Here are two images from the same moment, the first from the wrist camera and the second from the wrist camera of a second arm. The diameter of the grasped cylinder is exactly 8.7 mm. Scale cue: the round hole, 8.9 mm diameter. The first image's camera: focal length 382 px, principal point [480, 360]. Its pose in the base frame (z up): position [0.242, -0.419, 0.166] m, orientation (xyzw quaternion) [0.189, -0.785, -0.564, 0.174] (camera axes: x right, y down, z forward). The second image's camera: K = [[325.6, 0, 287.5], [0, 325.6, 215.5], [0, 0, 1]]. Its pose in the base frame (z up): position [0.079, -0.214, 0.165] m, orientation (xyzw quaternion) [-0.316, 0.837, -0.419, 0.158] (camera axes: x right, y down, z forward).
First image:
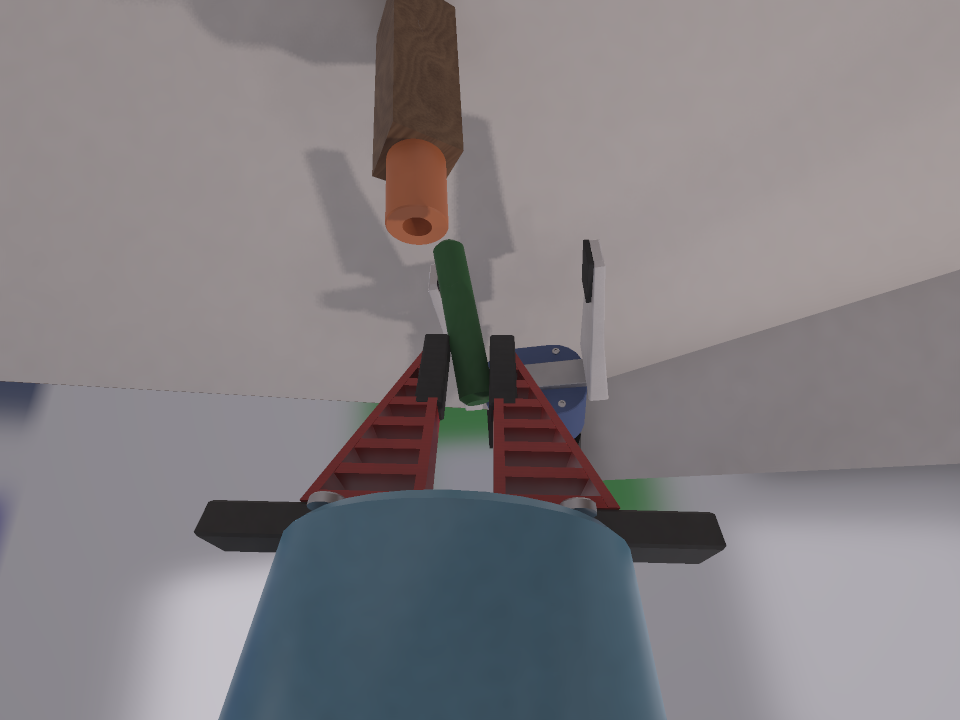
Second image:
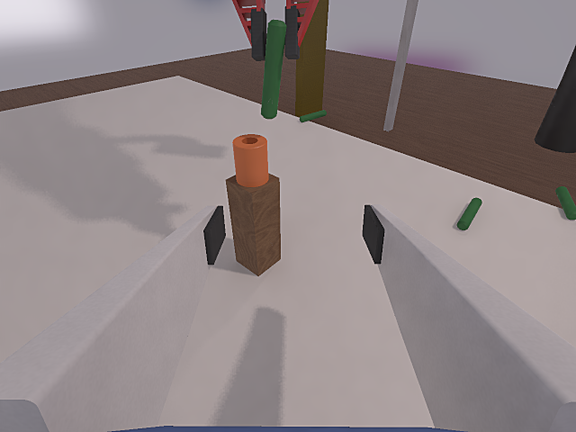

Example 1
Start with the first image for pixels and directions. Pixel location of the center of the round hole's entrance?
[417, 227]

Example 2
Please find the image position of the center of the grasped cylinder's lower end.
[447, 245]

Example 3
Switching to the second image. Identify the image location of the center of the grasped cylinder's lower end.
[268, 117]

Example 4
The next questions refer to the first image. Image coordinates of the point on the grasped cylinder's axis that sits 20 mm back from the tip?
[460, 309]

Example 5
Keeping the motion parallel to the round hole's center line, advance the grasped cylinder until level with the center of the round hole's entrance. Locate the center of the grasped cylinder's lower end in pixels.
[446, 211]

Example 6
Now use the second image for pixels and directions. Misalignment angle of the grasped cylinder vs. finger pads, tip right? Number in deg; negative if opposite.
-12

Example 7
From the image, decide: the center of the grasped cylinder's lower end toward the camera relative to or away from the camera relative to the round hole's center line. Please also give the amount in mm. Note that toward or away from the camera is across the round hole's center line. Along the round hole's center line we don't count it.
3.4 mm away

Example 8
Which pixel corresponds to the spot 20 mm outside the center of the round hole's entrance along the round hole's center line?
[247, 104]

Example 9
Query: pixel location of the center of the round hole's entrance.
[249, 140]

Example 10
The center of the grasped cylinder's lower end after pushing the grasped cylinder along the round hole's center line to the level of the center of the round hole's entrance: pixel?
[269, 137]

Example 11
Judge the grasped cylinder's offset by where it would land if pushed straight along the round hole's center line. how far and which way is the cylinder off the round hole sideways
10.9 mm right

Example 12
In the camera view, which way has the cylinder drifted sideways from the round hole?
To the right

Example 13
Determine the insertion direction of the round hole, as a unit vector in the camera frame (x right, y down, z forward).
[0.00, 0.80, 0.60]

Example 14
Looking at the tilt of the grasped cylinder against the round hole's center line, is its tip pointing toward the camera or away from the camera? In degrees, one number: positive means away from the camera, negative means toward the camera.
+2

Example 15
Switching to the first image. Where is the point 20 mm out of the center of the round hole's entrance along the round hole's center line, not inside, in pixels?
[418, 285]

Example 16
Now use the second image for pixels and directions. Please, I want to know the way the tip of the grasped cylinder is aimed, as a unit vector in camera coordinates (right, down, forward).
[-0.13, 0.78, 0.61]

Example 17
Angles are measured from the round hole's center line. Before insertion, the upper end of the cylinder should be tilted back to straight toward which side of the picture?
Left

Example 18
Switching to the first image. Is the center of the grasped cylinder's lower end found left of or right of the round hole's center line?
Right
